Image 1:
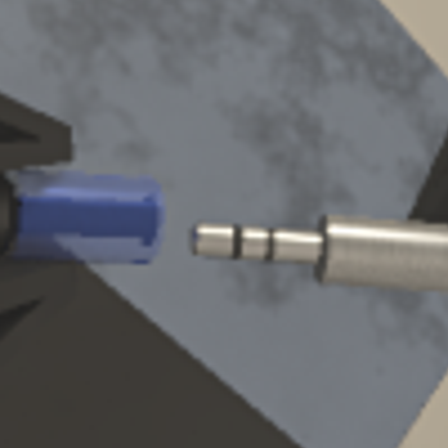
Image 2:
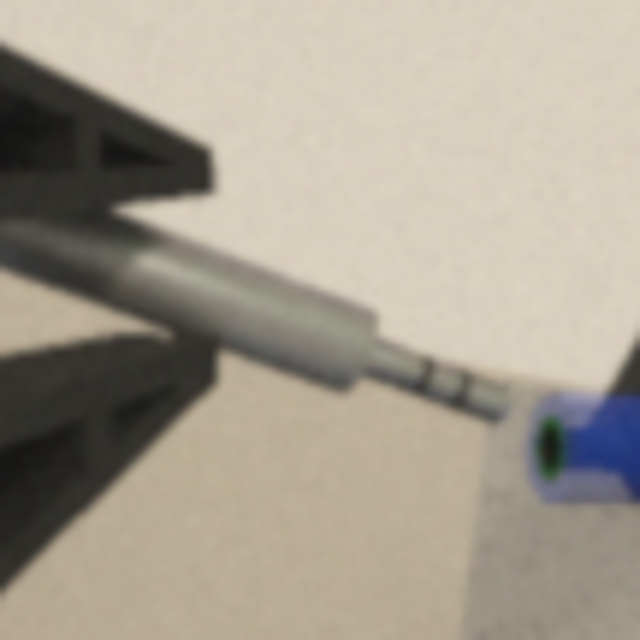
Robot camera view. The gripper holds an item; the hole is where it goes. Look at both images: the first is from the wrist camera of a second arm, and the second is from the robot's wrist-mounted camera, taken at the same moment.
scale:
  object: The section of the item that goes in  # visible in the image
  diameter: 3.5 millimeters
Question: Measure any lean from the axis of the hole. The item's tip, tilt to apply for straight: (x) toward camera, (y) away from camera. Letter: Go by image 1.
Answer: x

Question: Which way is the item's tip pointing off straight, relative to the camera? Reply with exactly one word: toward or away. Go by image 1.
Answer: away

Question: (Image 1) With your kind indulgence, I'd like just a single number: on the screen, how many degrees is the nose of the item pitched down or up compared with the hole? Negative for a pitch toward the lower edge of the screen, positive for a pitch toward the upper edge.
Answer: +2.4°

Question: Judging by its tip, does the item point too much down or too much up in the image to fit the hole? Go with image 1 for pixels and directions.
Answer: up

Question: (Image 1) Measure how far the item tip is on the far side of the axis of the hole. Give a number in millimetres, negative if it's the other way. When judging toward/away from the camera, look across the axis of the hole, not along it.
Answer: -3.2

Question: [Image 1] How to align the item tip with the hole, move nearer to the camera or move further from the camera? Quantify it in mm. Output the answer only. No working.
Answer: further, 3.2 mm

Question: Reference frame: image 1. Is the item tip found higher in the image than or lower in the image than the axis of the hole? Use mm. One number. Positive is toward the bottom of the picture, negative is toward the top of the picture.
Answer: 1.7

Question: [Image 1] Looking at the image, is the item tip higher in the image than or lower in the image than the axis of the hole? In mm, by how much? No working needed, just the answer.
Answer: lower, 1.7 mm

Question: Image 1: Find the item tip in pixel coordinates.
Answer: [191, 238]

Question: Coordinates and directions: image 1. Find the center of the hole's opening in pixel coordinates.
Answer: [148, 220]

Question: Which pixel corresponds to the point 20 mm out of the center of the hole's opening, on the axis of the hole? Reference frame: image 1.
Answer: [312, 226]

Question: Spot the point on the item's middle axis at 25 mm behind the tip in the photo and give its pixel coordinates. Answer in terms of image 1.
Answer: [419, 256]

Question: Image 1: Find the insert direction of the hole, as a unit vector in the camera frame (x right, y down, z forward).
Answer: [-0.87, -0.09, -0.49]

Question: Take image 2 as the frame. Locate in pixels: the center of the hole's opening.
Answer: [550, 448]

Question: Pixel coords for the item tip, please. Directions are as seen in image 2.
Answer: [504, 407]

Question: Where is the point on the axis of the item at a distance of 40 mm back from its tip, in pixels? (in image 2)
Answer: [51, 237]

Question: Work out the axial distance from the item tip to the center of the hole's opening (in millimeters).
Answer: 3.6 mm

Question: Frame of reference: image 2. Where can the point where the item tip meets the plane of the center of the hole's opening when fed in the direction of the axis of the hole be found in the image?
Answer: [542, 408]

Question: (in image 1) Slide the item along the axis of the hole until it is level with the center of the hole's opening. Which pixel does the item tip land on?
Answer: [158, 237]

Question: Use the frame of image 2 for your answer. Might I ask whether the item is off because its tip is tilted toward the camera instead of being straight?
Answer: Yes

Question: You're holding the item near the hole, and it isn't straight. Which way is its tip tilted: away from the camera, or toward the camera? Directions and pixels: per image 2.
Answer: toward
